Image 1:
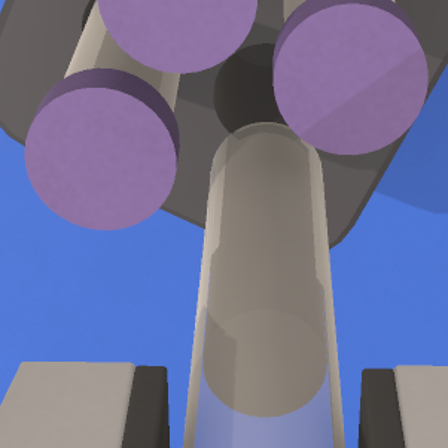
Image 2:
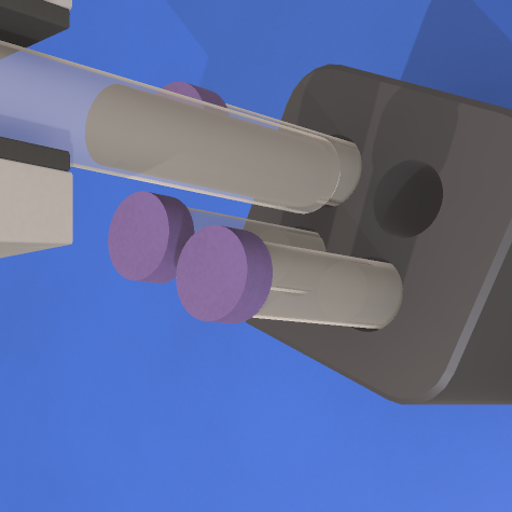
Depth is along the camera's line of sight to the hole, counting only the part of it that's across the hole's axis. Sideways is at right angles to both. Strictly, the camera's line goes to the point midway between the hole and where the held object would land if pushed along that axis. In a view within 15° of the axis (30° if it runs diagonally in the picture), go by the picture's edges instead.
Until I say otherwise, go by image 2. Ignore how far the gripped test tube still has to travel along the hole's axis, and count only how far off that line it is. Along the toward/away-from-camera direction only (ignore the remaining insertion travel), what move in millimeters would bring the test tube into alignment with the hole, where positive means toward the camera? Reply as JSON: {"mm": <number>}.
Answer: {"mm": 0.6}
